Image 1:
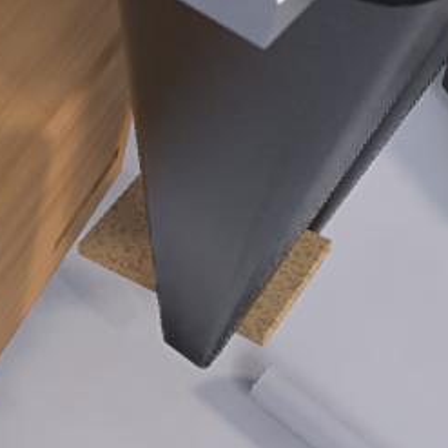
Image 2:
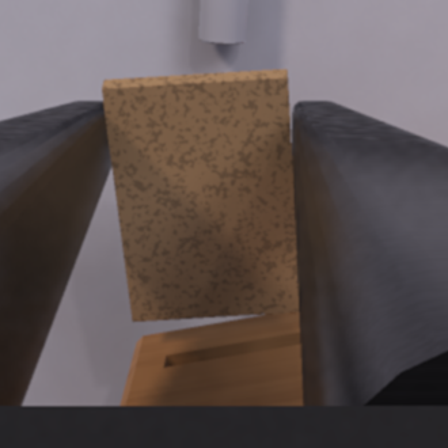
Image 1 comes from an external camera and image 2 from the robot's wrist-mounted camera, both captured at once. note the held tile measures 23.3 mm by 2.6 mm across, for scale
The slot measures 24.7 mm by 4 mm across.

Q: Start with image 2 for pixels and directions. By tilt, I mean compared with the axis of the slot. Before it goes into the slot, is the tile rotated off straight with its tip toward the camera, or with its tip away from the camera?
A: It's rotated with its tip away from the camera.

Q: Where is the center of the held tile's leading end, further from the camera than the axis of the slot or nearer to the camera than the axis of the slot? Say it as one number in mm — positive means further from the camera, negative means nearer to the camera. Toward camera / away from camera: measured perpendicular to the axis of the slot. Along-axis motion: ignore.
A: +5.4

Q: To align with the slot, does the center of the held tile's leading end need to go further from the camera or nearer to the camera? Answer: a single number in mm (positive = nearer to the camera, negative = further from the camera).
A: +5.4

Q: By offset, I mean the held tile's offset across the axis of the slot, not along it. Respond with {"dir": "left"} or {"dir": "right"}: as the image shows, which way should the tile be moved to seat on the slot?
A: {"dir": "right"}

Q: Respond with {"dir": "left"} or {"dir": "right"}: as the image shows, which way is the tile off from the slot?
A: {"dir": "left"}

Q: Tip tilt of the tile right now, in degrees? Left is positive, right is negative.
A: +5.6°

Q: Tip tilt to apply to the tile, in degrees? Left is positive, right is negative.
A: -5.6°

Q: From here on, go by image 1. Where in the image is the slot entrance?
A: (87, 198)

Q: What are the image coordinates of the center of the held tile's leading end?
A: (114, 206)

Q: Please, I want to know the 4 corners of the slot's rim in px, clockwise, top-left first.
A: (120, 145), (117, 158), (52, 255), (54, 242)

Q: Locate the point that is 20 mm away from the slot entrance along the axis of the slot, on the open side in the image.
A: (191, 251)

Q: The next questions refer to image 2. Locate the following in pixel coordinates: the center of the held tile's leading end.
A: (216, 312)

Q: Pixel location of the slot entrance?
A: (253, 346)

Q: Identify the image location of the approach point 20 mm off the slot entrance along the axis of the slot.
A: (225, 207)

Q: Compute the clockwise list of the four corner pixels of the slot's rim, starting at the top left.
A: (166, 355), (342, 325), (344, 336), (163, 367)

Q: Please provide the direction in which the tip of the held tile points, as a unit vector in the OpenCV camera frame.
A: [0.05, 0.89, 0.46]

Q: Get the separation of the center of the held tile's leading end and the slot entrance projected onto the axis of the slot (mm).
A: 3.8 mm

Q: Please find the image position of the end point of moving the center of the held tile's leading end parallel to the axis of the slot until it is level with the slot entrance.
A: (221, 337)

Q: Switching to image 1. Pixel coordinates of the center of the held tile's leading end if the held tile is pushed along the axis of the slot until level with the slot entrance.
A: (96, 197)

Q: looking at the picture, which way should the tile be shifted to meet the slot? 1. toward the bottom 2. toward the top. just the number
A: 1
